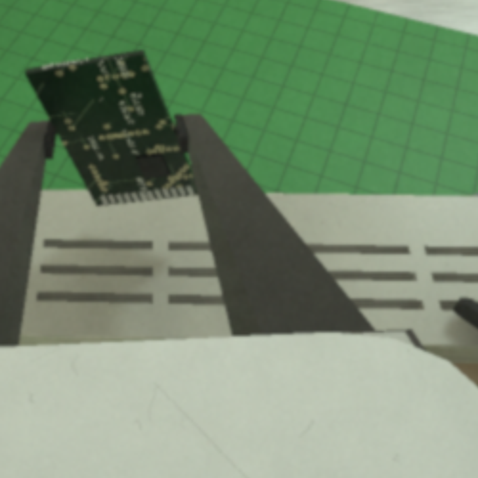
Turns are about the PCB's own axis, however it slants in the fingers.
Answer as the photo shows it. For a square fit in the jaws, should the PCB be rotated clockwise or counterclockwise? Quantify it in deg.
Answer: counterclockwise, 8 deg
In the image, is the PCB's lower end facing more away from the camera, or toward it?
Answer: away
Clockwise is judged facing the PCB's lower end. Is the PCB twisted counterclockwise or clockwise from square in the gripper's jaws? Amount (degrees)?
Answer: counterclockwise, 8 deg
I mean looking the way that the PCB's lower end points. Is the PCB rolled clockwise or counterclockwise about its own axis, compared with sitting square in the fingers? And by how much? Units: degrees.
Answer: clockwise, 8 deg
